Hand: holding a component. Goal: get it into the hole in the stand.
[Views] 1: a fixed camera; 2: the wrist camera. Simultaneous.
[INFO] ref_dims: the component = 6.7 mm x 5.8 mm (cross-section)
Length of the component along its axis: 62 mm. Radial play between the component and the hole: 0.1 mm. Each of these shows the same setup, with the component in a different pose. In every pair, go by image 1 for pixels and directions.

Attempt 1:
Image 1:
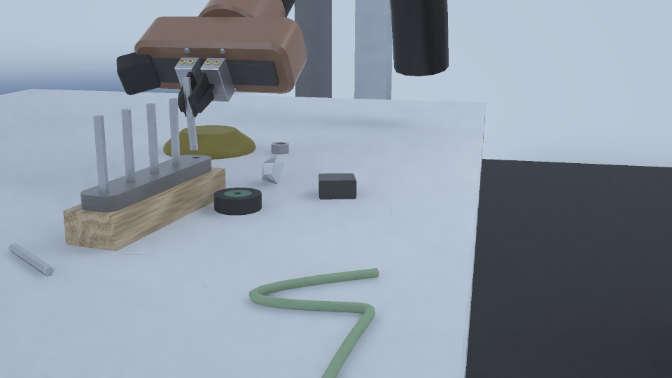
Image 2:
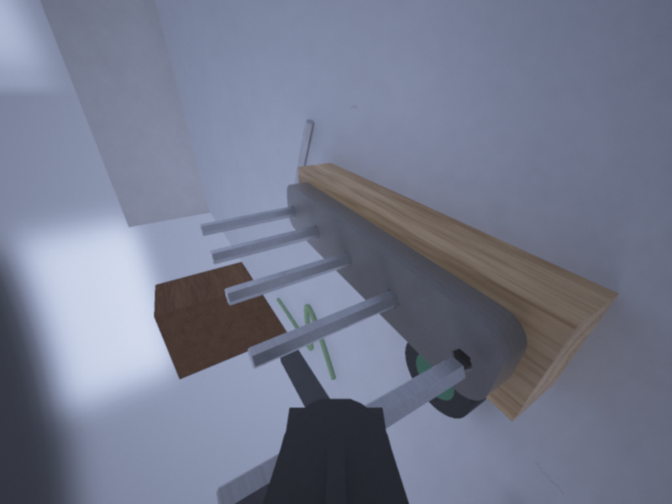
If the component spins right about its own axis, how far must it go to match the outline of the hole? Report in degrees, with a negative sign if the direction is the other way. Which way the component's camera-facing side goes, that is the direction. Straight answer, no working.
-2

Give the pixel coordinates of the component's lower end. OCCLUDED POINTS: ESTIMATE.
(194, 150)

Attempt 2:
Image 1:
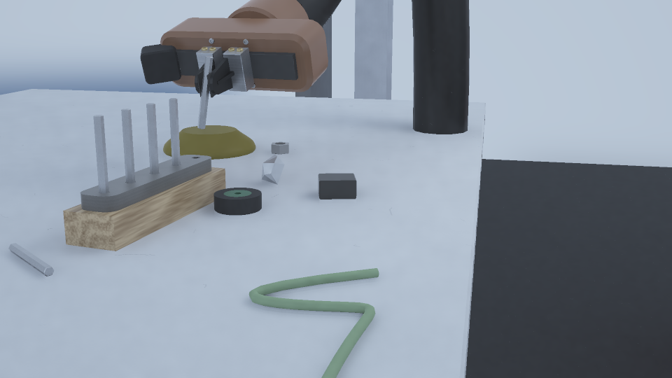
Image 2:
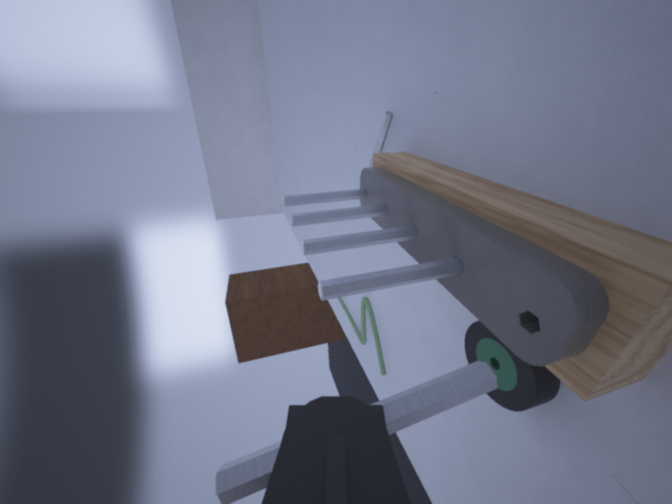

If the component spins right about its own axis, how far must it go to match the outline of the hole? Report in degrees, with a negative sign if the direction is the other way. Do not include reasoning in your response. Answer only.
14

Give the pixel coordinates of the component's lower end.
(201, 128)

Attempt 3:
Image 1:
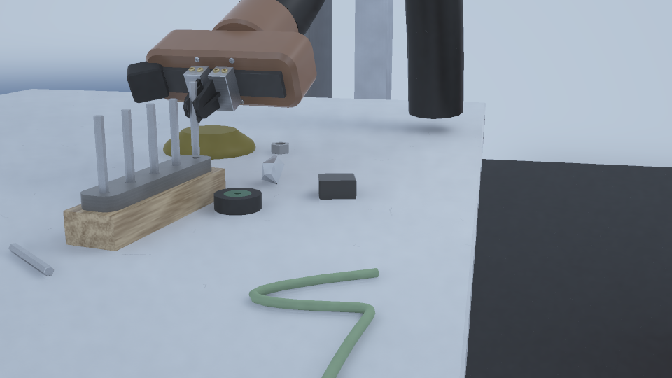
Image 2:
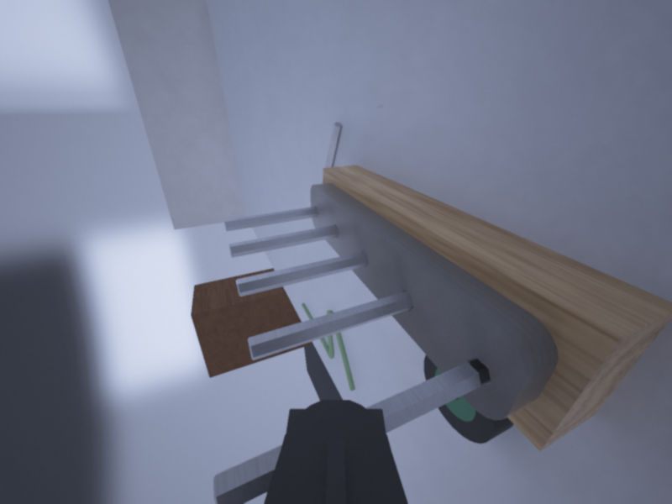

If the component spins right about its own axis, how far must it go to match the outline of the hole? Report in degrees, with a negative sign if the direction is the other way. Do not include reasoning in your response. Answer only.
0

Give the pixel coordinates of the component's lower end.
(195, 154)

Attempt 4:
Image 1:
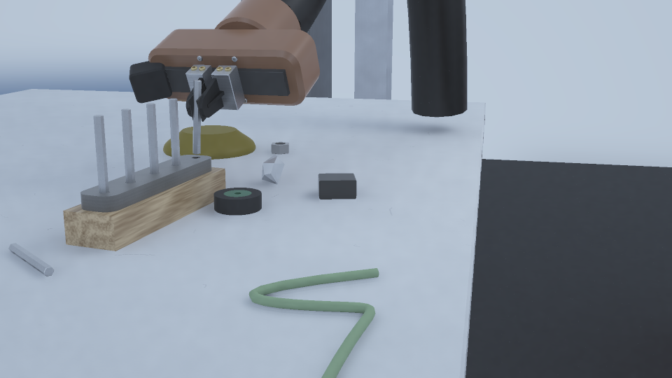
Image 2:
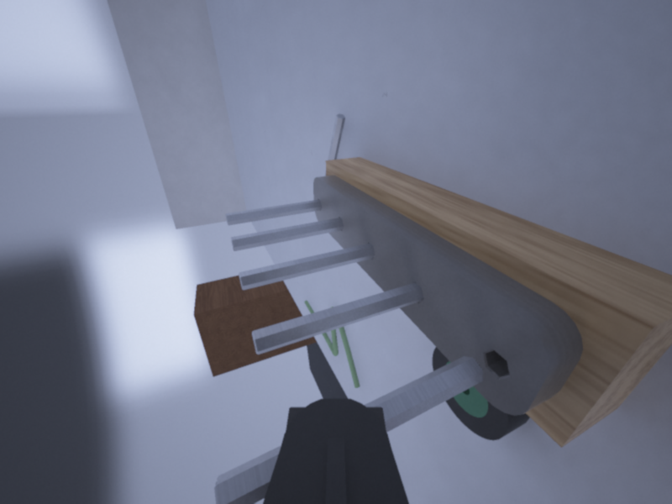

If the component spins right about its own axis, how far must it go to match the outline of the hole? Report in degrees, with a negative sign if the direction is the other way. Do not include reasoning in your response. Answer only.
17

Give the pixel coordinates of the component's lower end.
(196, 153)
